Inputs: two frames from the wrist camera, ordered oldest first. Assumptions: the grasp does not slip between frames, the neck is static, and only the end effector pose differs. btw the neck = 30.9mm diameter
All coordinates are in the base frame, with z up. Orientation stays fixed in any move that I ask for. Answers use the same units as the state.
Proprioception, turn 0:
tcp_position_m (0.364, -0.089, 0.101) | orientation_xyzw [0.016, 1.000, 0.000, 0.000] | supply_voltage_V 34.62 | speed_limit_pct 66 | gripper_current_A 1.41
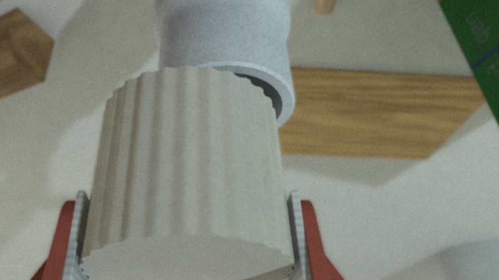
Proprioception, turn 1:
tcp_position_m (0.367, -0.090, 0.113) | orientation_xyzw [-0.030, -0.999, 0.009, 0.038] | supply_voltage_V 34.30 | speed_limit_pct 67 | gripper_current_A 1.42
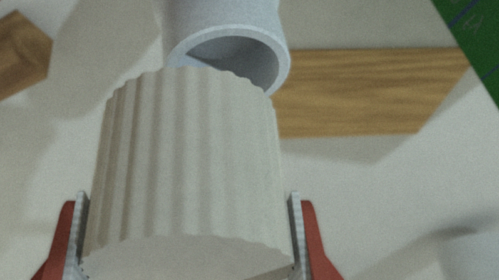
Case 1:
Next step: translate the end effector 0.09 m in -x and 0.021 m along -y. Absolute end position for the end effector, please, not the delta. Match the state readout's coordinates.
(0.277, -0.111, 0.113)
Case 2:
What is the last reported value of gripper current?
1.42 A
